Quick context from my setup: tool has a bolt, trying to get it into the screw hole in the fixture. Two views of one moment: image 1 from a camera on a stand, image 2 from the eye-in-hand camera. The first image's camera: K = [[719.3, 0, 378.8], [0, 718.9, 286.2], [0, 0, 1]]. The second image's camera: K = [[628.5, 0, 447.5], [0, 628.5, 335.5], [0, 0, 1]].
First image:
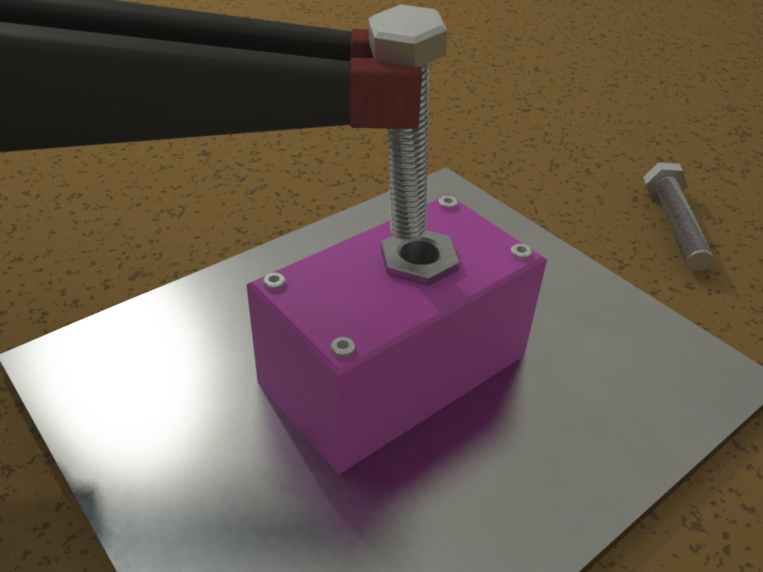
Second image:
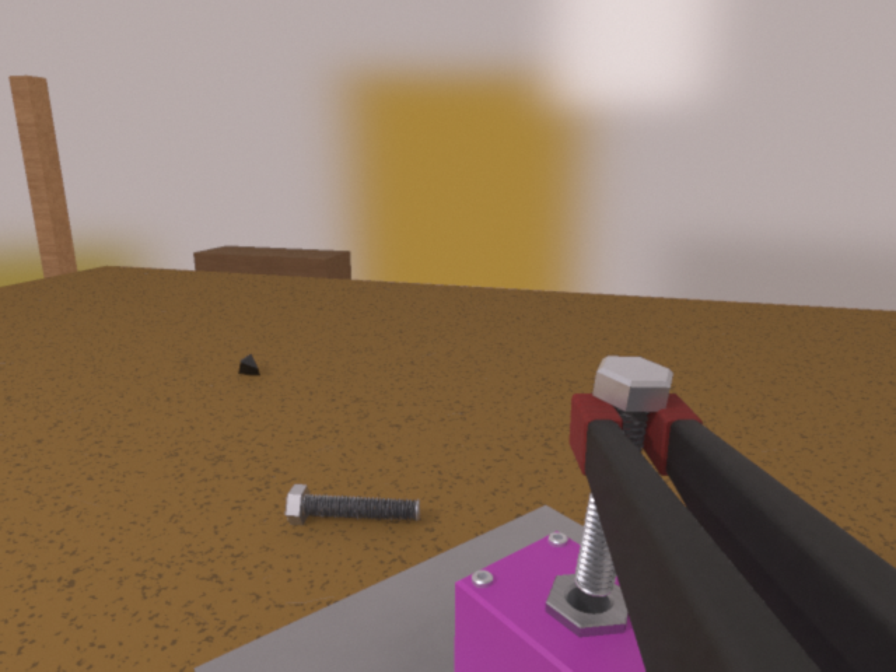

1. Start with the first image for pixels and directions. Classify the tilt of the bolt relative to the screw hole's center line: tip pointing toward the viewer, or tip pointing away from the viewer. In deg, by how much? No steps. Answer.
5° away
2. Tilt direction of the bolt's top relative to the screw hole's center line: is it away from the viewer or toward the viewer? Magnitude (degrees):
5° toward
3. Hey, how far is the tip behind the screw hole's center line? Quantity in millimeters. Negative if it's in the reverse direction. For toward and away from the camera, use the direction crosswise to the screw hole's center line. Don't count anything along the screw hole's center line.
0
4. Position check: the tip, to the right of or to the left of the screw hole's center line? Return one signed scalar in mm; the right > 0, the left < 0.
-4
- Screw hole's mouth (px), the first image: [420, 250]
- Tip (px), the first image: [408, 230]
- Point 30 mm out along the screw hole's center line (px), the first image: [428, 156]
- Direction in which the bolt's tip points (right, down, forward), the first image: [0.03, 0.70, 0.71]
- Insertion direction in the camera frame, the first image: [-0.03, 0.76, 0.65]
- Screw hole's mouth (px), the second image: [588, 597]
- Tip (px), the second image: [593, 583]
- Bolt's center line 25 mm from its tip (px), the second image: [610, 499]
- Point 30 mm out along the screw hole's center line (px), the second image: [596, 495]
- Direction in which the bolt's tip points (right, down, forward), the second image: [-0.08, 0.94, 0.34]
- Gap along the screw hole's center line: 7 mm
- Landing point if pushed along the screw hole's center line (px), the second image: [591, 606]
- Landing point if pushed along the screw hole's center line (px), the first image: [406, 250]
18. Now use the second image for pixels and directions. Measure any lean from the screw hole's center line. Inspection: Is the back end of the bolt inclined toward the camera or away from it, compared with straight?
The back end is inclined 3° toward the camera.
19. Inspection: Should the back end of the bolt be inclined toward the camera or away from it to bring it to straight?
The back end should be inclined 3° away from the camera.
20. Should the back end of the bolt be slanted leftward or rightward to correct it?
It should be slanted leftward.
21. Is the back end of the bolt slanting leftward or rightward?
It slants rightward.
